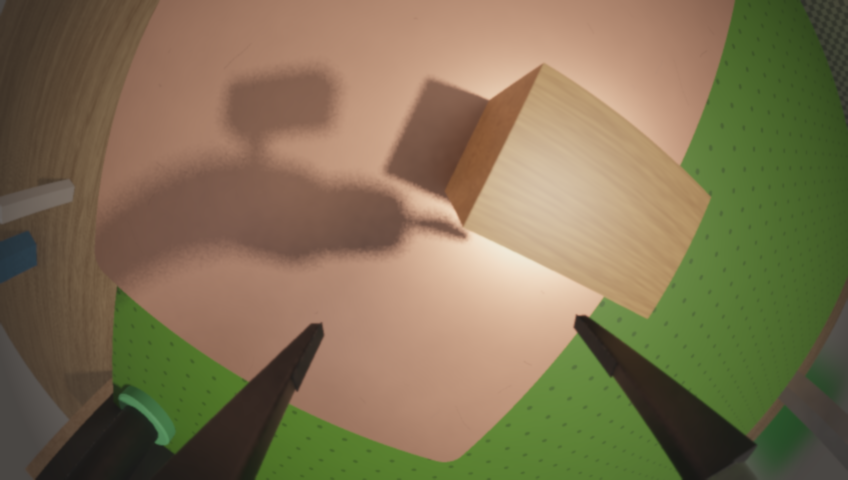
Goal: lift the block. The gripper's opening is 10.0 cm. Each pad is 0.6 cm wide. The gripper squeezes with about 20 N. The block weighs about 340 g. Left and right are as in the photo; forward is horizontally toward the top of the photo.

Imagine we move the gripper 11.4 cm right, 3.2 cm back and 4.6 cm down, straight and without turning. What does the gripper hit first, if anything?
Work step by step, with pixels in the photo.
Path of the gripper's tip: (452, 329) to (622, 320)
Height above the table: 9.2 cm to 4.6 cm
Nothing is in the way.
Answer: Nothing

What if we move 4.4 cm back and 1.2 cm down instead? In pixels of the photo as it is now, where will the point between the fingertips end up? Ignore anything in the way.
(446, 391)

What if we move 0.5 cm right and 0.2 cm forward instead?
(465, 325)

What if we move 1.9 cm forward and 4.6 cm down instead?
(446, 244)

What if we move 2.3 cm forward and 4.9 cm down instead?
(445, 235)
